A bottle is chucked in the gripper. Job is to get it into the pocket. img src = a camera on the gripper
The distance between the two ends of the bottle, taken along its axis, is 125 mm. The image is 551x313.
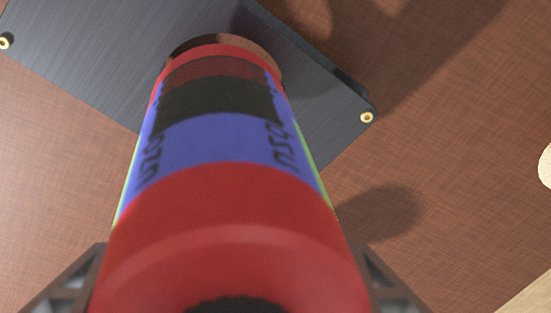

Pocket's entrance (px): x=221, y=94
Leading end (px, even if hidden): x=218, y=107
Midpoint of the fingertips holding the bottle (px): x=230, y=251
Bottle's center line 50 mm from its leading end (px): x=222, y=170
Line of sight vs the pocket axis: 27°
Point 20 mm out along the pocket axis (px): x=218, y=116
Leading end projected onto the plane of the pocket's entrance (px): x=221, y=90

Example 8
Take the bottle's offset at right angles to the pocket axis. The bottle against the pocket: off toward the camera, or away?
toward the camera

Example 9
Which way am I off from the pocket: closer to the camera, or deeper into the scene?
Closer to the camera.

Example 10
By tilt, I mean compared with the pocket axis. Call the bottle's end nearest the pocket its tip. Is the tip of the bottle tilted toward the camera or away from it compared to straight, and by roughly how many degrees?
Away from the camera, 6°

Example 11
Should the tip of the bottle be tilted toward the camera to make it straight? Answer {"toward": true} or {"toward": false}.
{"toward": true}

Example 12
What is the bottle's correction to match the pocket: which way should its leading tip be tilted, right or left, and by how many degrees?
Right, 4 degrees
